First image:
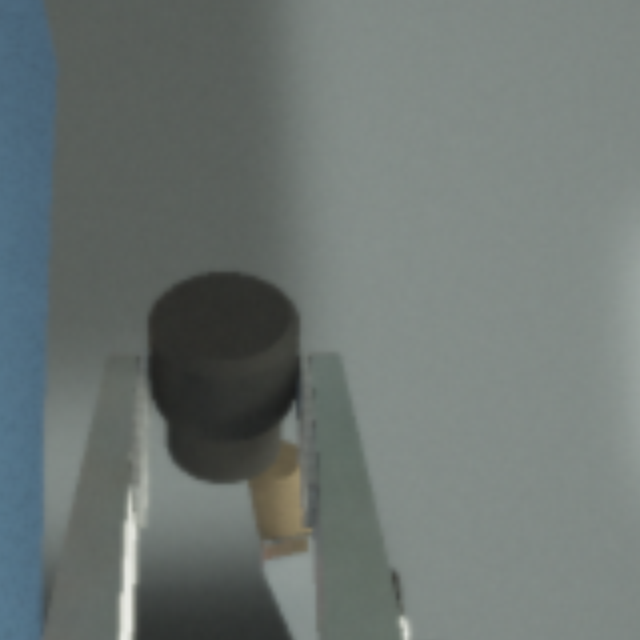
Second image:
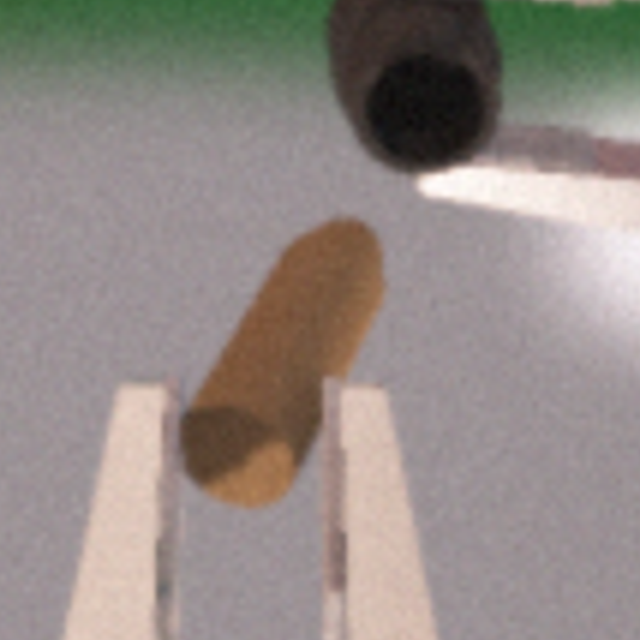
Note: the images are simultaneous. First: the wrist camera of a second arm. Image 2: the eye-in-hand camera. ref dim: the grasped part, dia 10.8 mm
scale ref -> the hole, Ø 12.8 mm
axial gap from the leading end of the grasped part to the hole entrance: 0.0143 m
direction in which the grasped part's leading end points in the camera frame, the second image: [0.36, -0.58, 0.73]
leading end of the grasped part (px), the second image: (350, 245)
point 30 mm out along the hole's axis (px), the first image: (223, 562)
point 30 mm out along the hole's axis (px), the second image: (457, 246)
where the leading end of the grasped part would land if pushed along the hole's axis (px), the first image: (283, 396)
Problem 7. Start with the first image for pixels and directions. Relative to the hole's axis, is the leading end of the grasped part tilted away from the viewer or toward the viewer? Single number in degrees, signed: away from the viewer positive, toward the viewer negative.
-19
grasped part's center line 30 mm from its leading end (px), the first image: (284, 517)
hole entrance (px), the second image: (426, 109)
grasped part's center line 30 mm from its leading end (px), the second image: (249, 428)
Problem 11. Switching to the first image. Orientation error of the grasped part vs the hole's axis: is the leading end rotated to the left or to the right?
left
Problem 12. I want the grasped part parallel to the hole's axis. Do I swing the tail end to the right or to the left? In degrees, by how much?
left, 4 degrees
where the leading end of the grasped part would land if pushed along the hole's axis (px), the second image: (343, 181)
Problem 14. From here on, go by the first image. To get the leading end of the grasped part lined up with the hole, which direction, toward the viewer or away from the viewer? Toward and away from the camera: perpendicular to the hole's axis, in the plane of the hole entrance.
toward
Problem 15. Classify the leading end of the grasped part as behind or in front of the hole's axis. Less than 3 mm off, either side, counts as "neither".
behind
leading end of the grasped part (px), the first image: (279, 459)
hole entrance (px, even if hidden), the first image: (223, 440)
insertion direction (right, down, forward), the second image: [0.03, -0.55, 0.84]
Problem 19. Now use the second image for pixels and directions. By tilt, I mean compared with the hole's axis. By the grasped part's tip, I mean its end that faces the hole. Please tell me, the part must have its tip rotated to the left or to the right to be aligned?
To the left.
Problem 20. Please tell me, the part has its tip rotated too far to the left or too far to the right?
Too far to the right.
